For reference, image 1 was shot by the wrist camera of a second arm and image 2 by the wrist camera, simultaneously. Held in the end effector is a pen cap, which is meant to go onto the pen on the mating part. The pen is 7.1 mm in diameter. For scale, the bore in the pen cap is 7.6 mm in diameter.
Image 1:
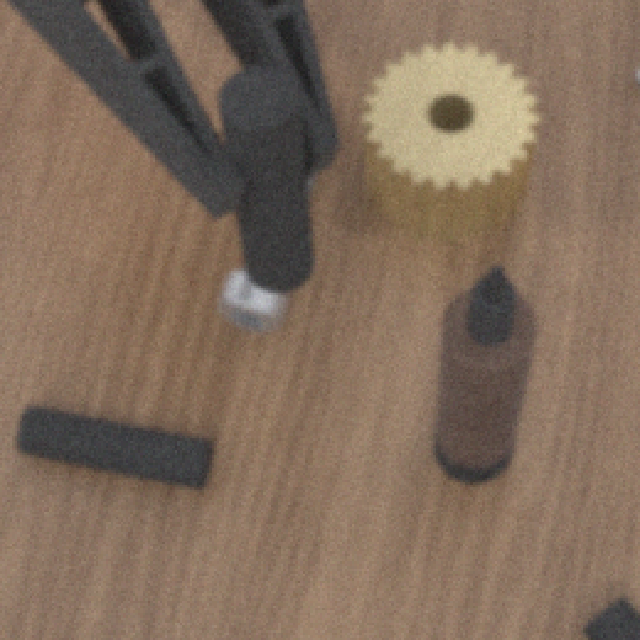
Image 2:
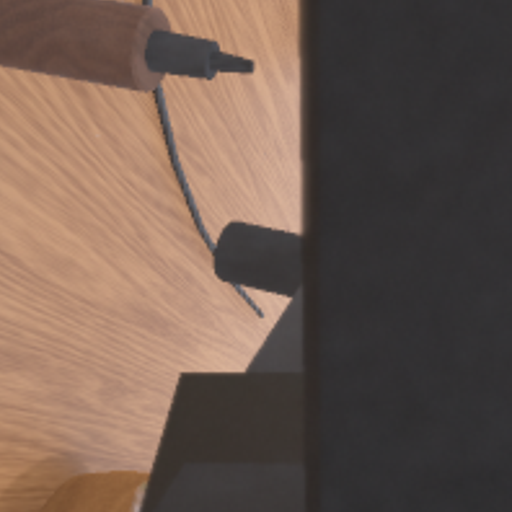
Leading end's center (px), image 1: (280, 265)
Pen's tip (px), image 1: (497, 271)
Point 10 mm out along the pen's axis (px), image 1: (501, 235)
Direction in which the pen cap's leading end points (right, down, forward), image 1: [0.02, 0.68, 0.73]
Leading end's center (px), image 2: (227, 250)
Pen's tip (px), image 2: (253, 67)
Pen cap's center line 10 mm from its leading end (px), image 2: (286, 263)
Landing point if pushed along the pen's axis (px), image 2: (208, 246)
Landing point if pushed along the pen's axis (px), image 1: (281, 275)

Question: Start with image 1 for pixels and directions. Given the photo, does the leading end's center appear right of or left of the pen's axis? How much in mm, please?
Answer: Left, 29.5 mm

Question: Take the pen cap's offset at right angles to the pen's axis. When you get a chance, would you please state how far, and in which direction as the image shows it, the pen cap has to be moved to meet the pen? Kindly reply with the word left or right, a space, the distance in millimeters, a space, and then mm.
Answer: right 29.5 mm

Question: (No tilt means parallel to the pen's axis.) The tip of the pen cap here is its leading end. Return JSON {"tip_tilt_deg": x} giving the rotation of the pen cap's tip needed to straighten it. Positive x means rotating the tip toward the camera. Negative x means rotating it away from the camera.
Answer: {"tip_tilt_deg": -6.1}

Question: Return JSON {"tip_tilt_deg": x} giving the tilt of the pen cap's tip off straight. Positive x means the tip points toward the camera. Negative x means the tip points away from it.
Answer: {"tip_tilt_deg": 6.1}
